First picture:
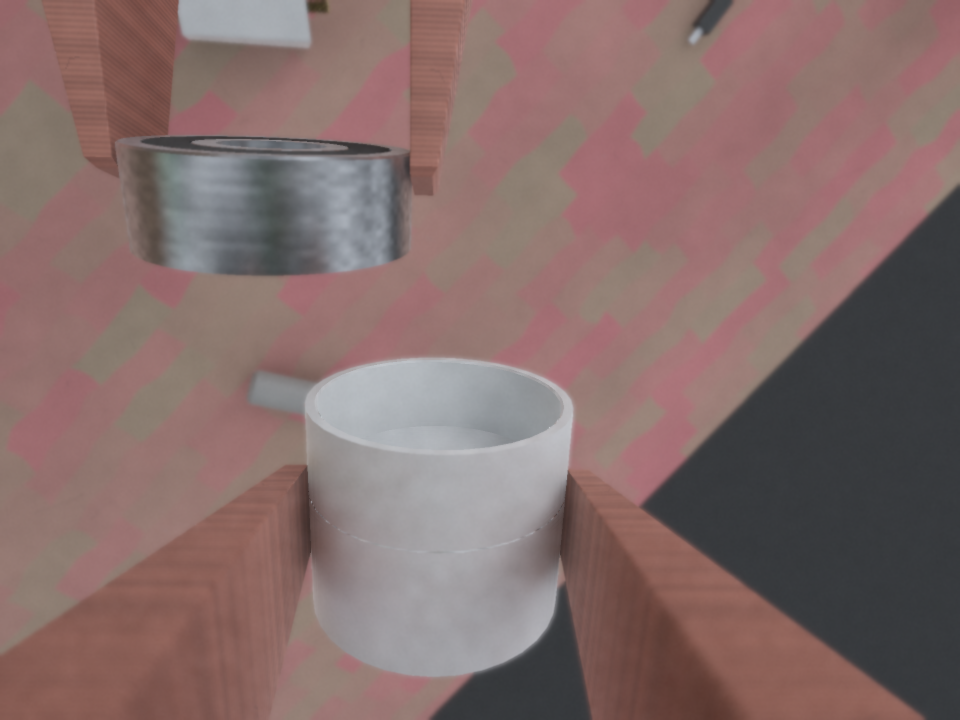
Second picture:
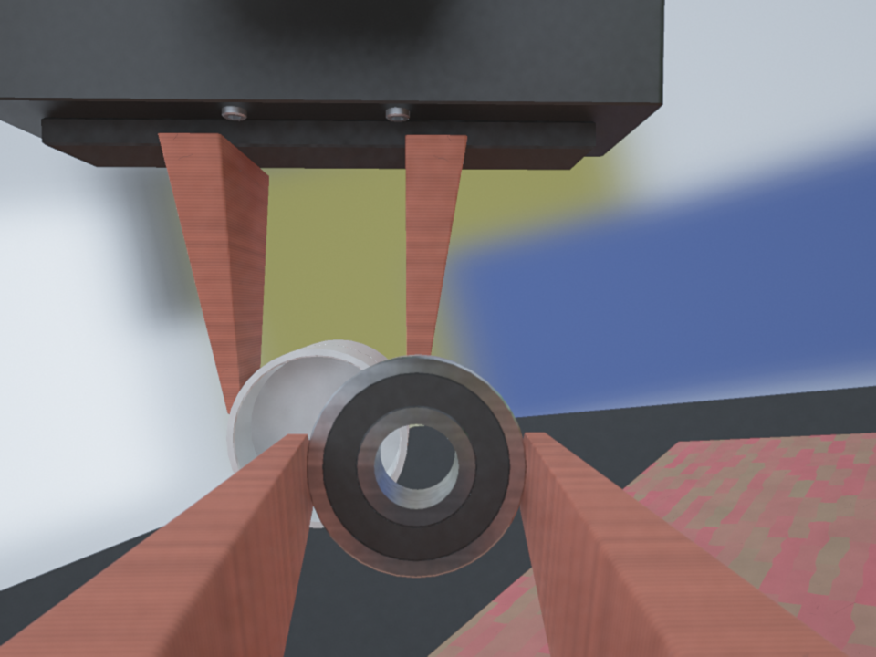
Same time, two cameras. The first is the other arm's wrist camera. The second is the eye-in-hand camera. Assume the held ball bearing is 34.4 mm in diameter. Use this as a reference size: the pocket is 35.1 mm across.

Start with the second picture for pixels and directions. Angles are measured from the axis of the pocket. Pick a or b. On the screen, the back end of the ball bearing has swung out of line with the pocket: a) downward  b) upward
b
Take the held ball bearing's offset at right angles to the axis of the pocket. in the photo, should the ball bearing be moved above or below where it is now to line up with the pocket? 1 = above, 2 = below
2
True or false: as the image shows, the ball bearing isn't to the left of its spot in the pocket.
True
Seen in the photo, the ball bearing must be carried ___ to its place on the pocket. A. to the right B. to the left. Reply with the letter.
B
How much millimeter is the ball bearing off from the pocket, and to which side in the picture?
21.6 mm to the right
